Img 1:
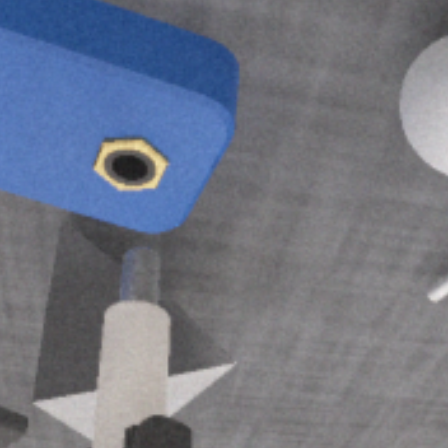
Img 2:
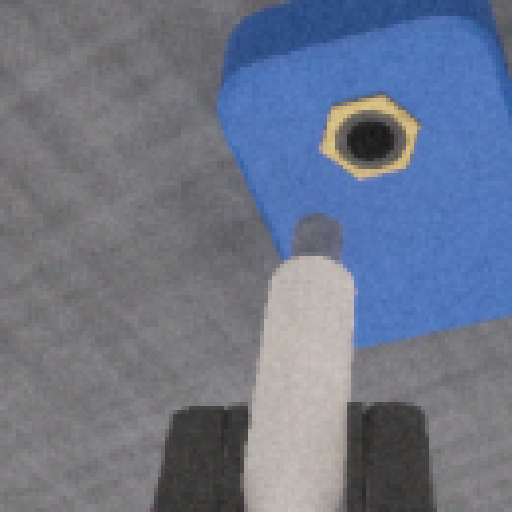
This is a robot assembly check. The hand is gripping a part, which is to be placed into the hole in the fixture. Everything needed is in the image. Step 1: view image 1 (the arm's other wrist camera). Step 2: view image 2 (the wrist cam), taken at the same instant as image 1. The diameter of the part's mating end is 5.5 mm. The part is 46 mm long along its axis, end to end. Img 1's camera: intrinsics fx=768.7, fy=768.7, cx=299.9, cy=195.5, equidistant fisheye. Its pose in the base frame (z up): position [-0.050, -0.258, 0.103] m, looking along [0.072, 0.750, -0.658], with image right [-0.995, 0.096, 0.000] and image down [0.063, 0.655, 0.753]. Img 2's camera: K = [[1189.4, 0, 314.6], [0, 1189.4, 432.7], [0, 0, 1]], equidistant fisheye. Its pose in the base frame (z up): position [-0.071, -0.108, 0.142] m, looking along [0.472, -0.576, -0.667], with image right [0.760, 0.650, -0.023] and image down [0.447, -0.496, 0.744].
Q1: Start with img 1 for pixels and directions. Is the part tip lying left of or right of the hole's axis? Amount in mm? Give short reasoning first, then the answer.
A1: Leading end at (142, 254), hole at (129, 167)
Gap along the axis ≈ 20.4 mm
Pushed straight in, it lands at (159, 153)
Its miss has a component of 26.4 px right
Scale that way ≈ 6.04 px/mm
Offset = 26.4 / 6.04 = 4.4 mm
So: 4.4 mm right
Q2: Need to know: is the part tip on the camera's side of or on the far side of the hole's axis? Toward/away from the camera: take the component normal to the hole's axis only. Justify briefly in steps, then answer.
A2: Img 1: leading end at (142, 254), hole at (129, 167)
Img 2: leading end at (318, 228), hole at (370, 140)
Let g be the gap along the axis, d the offset away from img 1's camera, and s the offset to the right in img 1
s ≈ 4.4 mm
In img 1 it looks 12.0 mm out along the axis: 0.74 g + 0.67 d - 0.02 s = 12.0
In img 2 it looks -6.0 mm across the axis (right is positive): 0.9 d - 0.43 s = -6.0
Solving: g = 20.5 mm, d = -4.6 mm
So: camera's side
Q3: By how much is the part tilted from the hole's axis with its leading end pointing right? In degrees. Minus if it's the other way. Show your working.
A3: Leading end at (142, 254)
20 mm back along its center line: (133, 377)
If it were straight, that would be at (124, 377)
The difference has a component of 8.3 px right
At about 7.62 px/mm, that's 8.3 / 7.62 = 1.1 mm
Its tail end leans asin(1.1 / 20) = 3° that way, so its leading end points left
So: -3
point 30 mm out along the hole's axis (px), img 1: (101, 321)
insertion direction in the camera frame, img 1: [0.00, -0.75, 0.66]
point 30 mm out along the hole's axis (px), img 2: (373, 297)
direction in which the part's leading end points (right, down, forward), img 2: [0.06, -0.71, 0.70]
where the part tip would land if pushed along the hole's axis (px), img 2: (322, 128)
